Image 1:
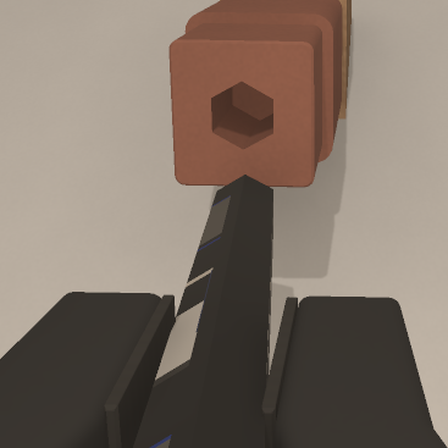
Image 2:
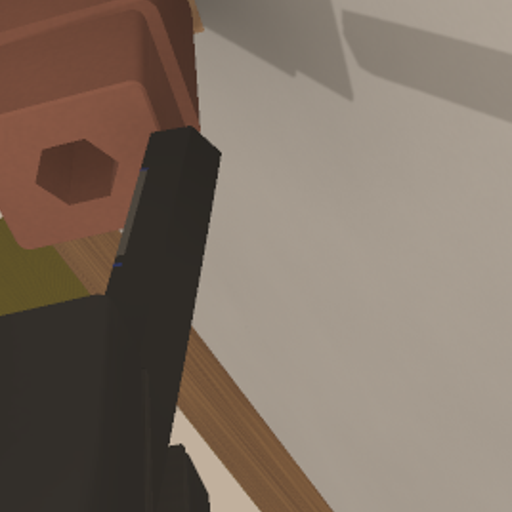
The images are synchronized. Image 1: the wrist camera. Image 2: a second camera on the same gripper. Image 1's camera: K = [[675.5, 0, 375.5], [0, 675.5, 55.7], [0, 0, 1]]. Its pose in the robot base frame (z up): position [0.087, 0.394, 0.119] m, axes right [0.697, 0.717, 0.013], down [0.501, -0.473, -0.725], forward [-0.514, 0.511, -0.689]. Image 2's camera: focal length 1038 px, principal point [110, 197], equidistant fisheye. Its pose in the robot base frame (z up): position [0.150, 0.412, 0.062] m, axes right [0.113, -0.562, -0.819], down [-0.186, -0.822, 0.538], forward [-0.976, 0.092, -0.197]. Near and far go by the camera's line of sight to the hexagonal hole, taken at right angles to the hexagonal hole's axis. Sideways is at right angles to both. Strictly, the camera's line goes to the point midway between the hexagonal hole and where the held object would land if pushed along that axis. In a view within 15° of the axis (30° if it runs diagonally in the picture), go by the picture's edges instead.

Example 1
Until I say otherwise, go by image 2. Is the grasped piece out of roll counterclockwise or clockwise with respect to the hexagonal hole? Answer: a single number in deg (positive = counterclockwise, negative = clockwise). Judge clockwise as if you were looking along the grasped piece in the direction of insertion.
0
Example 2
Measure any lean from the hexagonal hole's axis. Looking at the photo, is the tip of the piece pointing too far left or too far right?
It's pointing too far right.
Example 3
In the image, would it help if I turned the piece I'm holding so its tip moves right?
No
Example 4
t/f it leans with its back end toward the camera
true
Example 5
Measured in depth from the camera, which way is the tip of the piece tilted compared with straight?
Away from the camera
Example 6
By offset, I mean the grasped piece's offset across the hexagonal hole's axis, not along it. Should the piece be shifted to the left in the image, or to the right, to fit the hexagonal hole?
It should be shifted to the left.
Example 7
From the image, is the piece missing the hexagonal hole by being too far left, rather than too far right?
No
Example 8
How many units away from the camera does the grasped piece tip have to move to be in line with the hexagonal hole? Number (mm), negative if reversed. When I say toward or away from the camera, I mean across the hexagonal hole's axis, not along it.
5.2
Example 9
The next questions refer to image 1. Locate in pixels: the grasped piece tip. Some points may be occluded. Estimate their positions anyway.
[245, 205]
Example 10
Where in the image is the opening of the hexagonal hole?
[242, 115]
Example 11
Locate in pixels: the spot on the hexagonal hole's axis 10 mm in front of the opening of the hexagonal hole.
[228, 136]
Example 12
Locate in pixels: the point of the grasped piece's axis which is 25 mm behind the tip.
[234, 269]
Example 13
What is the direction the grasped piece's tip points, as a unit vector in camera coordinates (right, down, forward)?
[-0.14, -0.09, 0.99]
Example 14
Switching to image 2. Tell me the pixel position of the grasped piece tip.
[181, 159]
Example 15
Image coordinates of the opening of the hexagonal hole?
[76, 173]
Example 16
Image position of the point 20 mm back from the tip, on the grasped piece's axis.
[157, 263]
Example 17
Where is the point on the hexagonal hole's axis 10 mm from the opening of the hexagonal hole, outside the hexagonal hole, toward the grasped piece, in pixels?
[72, 226]
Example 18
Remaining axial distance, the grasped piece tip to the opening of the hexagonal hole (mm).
3.2 mm
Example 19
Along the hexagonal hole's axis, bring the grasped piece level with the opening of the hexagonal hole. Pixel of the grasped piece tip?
[180, 142]
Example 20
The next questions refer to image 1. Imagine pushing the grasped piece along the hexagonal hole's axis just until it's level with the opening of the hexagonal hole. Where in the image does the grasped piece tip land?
[249, 197]
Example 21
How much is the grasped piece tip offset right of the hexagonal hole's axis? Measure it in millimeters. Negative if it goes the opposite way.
7.2
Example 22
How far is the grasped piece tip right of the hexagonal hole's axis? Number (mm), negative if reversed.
7.2
